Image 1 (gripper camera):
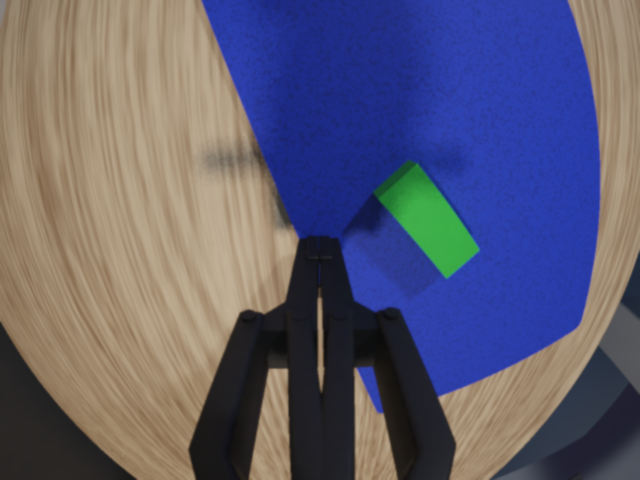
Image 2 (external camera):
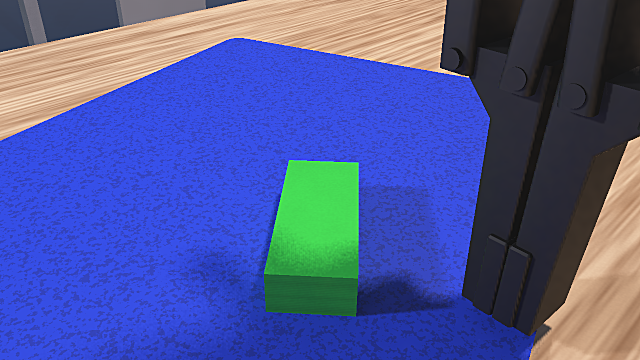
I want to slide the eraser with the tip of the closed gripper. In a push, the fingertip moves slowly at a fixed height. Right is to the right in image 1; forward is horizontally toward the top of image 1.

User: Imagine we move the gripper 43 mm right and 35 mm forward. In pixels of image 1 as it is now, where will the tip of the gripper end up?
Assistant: (413, 183)

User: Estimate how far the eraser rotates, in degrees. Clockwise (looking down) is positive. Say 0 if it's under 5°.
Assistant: 41

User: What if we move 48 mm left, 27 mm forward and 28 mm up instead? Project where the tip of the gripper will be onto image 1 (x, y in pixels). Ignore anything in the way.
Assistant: (191, 223)
